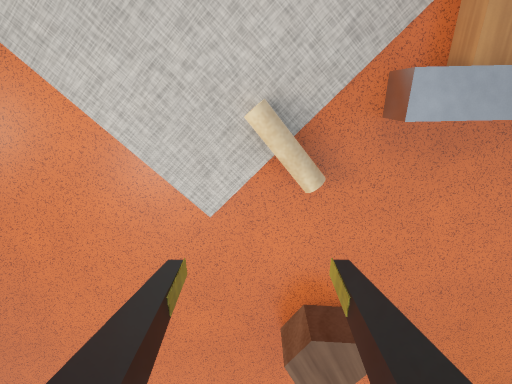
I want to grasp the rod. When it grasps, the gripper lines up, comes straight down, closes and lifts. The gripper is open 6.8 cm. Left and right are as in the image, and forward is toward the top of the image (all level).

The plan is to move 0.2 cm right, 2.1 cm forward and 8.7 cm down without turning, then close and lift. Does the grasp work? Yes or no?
No

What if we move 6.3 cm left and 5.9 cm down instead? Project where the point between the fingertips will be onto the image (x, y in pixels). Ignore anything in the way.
[166, 211]
